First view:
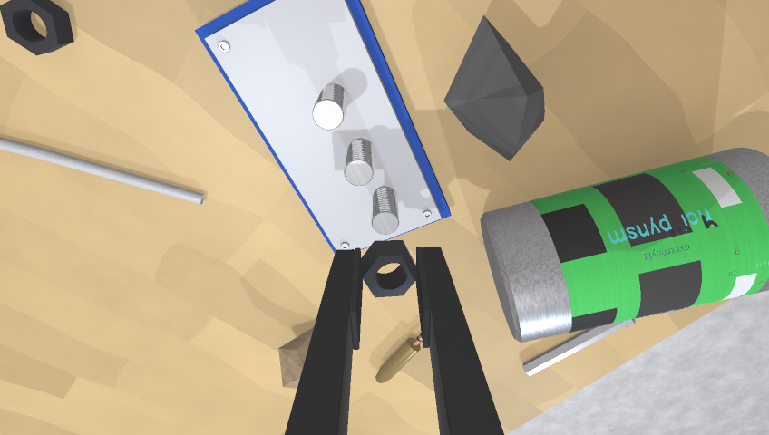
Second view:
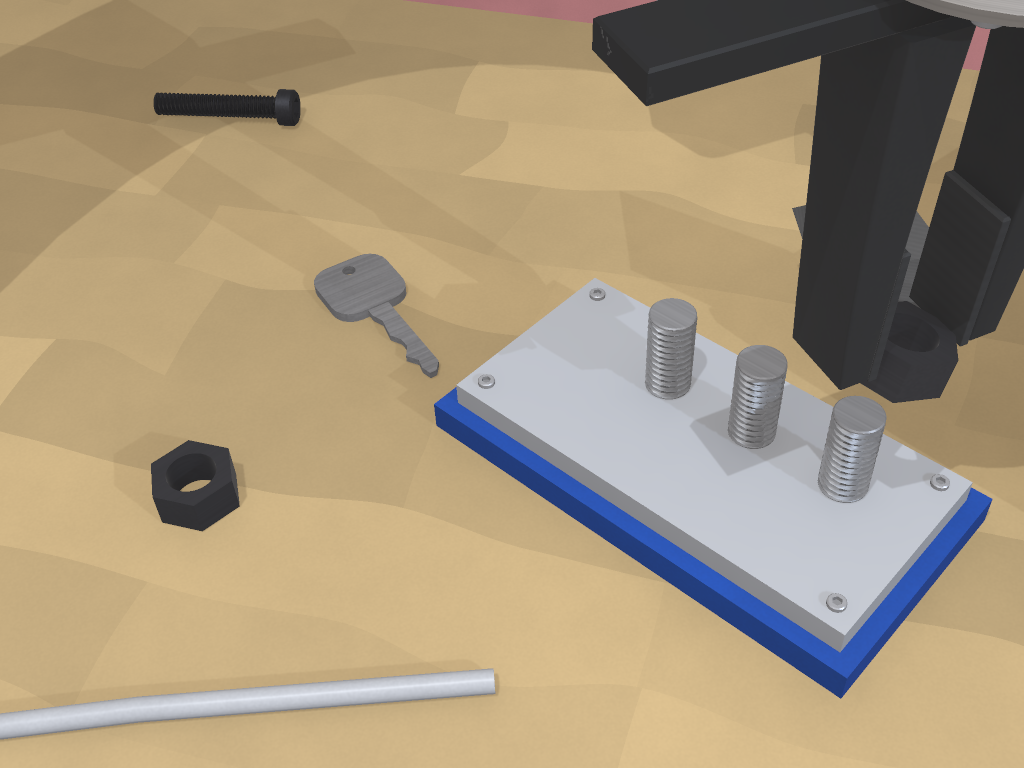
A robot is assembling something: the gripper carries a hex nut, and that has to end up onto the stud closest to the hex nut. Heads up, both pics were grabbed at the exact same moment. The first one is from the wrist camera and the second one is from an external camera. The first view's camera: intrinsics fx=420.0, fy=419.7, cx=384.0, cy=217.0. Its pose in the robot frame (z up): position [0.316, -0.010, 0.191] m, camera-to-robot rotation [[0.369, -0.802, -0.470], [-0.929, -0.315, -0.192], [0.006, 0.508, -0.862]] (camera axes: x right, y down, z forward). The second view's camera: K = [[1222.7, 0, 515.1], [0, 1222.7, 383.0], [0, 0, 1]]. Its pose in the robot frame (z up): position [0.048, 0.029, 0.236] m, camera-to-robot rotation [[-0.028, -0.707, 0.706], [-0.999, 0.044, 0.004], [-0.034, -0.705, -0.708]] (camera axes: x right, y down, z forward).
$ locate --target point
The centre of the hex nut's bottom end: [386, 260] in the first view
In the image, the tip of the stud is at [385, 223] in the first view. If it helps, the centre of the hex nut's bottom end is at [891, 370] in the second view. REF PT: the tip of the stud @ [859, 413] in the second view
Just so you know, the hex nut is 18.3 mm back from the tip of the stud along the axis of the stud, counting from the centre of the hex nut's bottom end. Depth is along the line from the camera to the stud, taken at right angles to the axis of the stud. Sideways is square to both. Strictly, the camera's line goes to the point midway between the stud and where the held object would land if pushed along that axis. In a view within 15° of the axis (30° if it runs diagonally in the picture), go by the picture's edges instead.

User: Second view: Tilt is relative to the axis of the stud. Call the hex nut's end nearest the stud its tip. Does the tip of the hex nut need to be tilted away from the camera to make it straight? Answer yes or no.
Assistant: yes
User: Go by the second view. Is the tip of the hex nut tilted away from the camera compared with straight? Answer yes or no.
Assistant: no
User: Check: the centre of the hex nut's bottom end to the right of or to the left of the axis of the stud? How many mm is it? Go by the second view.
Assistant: 4 mm right
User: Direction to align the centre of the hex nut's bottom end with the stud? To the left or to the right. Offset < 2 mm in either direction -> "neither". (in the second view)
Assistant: left
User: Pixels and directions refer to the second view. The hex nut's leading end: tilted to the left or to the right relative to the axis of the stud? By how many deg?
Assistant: 8 deg left
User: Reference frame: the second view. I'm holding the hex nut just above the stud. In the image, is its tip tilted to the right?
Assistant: No
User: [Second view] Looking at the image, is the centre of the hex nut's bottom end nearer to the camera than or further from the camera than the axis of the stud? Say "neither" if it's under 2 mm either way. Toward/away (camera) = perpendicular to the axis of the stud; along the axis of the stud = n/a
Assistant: nearer
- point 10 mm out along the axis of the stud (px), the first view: [385, 236]
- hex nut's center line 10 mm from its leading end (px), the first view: [391, 276]
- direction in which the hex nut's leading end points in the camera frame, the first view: [-0.20, -0.50, 0.84]
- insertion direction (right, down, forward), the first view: [-0.01, -0.51, 0.86]
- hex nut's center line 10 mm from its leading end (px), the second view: [908, 332]
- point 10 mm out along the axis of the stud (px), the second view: [867, 381]
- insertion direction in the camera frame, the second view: [0.03, 0.71, 0.71]
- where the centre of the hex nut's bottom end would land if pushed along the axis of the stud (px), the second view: [875, 430]
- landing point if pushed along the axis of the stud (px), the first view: [385, 235]
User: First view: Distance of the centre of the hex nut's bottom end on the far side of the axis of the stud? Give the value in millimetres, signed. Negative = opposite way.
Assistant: 6
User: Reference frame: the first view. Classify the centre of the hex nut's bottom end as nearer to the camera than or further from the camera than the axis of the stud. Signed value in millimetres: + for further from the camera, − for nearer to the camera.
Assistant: 6
